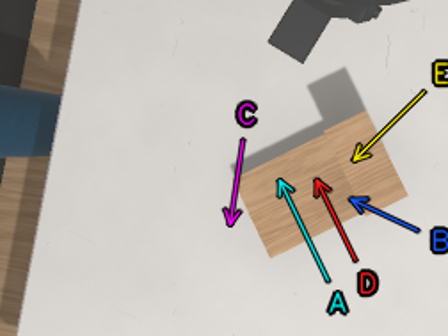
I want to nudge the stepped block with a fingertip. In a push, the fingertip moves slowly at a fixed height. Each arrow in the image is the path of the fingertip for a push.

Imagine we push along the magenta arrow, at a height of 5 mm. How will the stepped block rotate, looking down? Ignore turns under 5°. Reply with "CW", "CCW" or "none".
CCW
